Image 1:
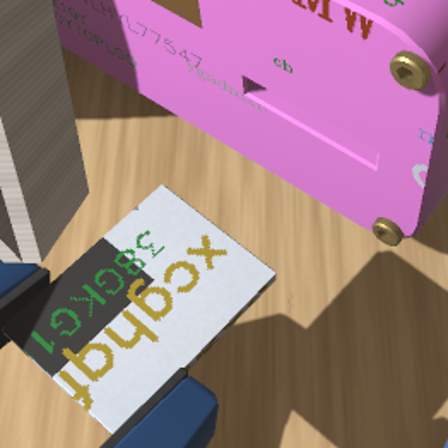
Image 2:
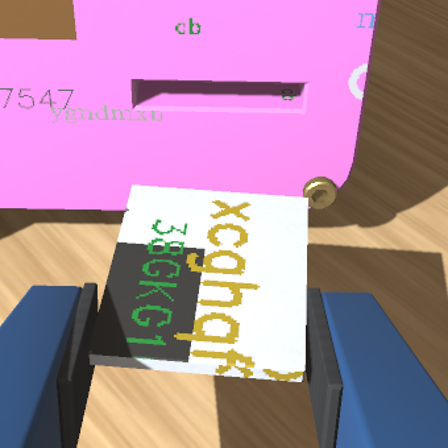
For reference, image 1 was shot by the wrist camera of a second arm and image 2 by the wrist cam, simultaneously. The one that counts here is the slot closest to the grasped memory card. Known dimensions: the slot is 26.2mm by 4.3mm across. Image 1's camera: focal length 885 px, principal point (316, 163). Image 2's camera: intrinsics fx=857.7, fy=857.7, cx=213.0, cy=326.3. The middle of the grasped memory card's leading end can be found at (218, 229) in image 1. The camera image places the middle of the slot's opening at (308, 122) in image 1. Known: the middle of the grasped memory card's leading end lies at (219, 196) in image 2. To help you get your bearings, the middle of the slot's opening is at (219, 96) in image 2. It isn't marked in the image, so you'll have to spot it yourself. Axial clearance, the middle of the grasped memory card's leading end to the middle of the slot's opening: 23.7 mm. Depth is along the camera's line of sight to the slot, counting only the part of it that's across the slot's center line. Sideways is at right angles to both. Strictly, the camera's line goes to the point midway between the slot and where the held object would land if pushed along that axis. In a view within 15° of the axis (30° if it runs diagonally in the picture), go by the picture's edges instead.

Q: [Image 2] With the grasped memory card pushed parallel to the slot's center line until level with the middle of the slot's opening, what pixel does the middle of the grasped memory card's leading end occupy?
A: (219, 106)

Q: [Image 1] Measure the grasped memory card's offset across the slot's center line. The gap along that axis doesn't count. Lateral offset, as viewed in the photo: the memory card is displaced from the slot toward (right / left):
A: Right

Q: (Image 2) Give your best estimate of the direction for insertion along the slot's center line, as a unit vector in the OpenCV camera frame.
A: [0.01, -0.70, 0.71]

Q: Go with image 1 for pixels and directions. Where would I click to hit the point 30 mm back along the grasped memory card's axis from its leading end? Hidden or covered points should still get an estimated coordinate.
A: (69, 373)

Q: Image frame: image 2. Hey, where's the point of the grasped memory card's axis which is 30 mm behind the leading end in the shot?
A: (197, 355)

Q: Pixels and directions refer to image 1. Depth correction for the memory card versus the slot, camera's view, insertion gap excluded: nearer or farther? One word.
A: nearer

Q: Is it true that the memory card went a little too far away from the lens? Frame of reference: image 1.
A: Yes

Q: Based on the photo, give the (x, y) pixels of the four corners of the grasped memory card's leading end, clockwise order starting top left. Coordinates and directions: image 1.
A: (162, 183), (277, 272), (277, 278), (164, 190)

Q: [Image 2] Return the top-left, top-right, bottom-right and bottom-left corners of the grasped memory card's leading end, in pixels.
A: (132, 184), (308, 196), (306, 209), (133, 196)

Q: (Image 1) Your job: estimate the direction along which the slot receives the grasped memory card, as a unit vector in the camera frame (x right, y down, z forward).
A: [0.58, -0.67, 0.46]

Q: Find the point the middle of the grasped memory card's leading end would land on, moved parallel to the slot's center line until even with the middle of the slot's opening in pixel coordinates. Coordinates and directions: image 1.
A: (308, 128)

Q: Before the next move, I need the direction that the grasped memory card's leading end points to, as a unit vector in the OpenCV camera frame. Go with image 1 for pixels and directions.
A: [0.64, -0.63, 0.43]

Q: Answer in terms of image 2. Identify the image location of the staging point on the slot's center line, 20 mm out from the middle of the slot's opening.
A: (219, 170)

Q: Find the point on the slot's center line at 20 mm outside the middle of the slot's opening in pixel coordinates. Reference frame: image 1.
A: (232, 206)

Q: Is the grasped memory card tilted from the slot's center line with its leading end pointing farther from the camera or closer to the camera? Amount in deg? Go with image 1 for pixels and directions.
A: closer, 2 degrees

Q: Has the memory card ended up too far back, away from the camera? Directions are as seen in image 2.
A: Yes

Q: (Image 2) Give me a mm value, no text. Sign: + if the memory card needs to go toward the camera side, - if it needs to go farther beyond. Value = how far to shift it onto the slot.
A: 1.8
